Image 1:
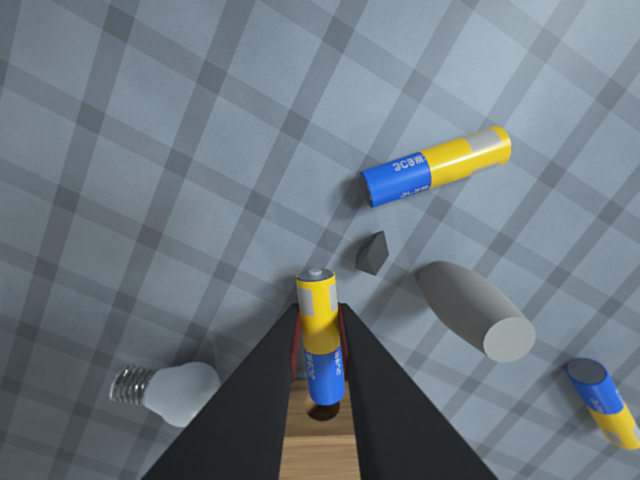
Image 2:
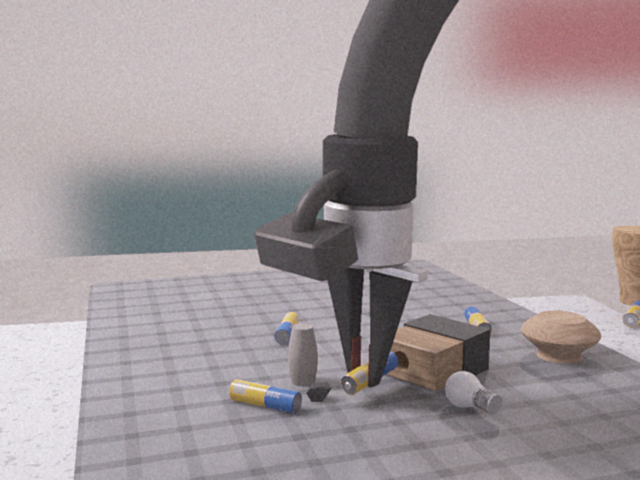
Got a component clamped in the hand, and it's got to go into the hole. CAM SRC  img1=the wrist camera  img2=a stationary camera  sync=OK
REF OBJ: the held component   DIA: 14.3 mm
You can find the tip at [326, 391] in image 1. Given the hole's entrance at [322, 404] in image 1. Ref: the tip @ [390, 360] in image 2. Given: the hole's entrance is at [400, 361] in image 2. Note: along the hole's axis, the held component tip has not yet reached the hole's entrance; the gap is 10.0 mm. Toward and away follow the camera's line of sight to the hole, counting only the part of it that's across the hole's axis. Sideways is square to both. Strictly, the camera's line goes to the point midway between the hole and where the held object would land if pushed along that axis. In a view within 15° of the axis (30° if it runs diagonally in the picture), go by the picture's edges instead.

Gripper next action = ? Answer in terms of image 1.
Swing the component's back end 5° to the right and 4° toward the viewer, pivoting on its tip. Move the component 1.9 mm to the left and 3.0 mm away from the viewer. Then push it straight in.
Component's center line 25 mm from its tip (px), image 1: [321, 335]
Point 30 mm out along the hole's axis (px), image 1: [322, 344]
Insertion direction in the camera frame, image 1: [0.00, 0.97, 0.26]
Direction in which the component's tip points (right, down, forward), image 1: [0.09, 0.98, 0.19]
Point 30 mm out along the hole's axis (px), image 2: [374, 372]
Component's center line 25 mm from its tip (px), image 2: [370, 372]
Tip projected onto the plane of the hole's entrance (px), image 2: [398, 356]
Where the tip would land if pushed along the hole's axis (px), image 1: [326, 410]
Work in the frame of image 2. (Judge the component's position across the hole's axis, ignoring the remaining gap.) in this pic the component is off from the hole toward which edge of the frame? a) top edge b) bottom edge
a
